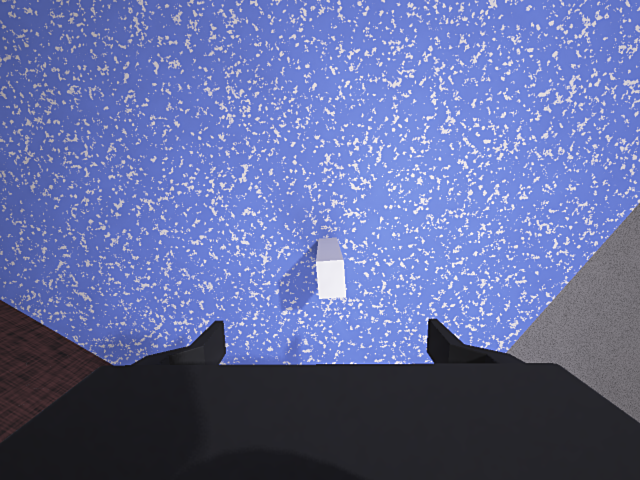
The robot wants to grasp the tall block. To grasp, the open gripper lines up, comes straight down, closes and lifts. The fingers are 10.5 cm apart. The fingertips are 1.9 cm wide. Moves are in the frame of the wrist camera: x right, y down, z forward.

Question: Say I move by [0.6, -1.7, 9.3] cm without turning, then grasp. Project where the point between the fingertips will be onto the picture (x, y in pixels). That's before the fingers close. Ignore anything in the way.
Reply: [330, 277]

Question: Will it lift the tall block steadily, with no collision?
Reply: No.
